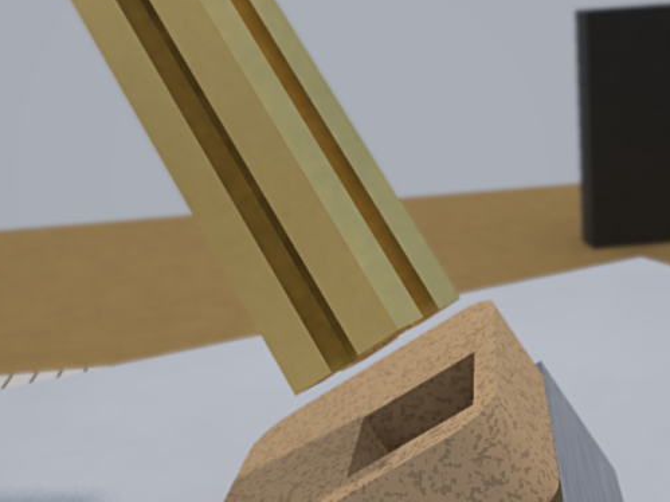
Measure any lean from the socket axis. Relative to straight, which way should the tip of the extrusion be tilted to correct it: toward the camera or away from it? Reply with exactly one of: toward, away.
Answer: away
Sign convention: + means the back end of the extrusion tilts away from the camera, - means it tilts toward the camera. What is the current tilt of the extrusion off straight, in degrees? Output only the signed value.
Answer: +15
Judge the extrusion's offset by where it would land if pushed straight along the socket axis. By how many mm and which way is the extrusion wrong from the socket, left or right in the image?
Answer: 2 mm right
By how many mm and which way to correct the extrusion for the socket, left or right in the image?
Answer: 2 mm left
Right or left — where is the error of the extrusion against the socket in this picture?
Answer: Right
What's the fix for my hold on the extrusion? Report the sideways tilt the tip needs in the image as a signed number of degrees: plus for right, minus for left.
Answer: 4°
